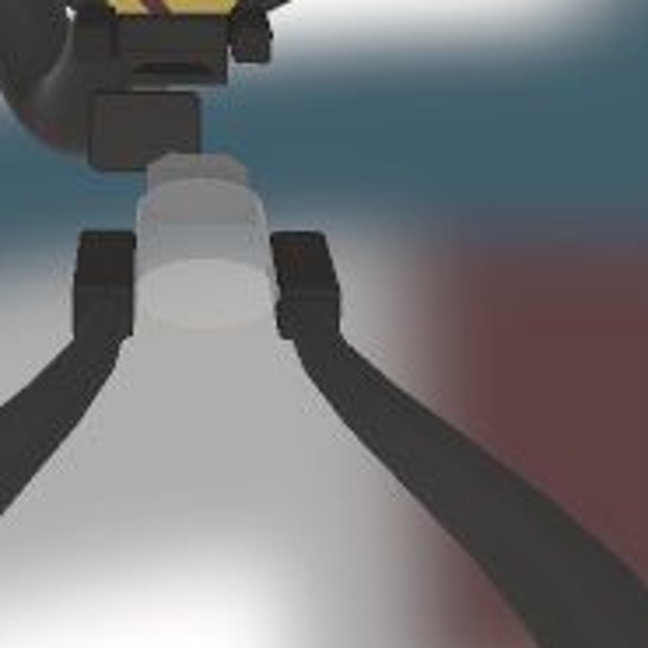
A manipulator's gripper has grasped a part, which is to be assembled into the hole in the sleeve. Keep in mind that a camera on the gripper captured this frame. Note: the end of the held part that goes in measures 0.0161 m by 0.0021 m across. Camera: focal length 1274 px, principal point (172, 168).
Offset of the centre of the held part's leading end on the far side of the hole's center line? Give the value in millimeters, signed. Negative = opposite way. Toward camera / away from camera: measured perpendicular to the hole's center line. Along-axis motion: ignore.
+1.3
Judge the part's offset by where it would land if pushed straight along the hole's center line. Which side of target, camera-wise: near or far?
Far.
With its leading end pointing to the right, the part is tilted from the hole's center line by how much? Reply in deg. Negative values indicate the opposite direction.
0
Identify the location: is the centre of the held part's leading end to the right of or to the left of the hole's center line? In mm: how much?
3.3 mm right
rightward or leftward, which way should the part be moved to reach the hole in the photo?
leftward
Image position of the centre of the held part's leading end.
(196, 158)
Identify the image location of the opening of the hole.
(173, 68)
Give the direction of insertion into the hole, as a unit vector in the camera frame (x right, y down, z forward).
[-0.01, -0.37, 0.93]
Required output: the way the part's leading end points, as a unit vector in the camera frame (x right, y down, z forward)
[-0.01, -0.37, 0.93]
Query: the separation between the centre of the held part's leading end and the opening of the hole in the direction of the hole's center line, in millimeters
45.4
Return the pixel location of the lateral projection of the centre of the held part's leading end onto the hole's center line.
(176, 152)
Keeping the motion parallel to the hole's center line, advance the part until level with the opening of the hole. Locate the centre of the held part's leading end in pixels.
(190, 74)
